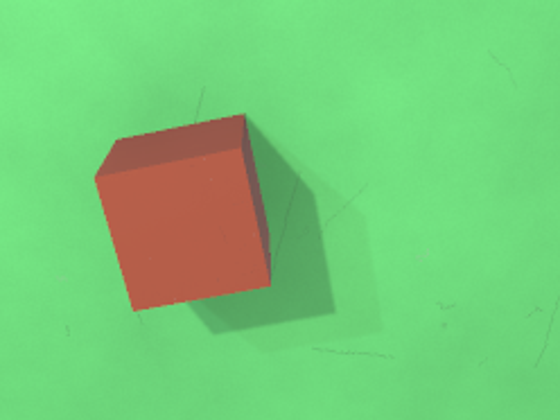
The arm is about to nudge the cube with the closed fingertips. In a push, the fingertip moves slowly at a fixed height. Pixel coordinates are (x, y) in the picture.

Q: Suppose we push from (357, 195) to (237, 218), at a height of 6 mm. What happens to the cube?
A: It slides, and turns clockwise by about 15° (seen from above).
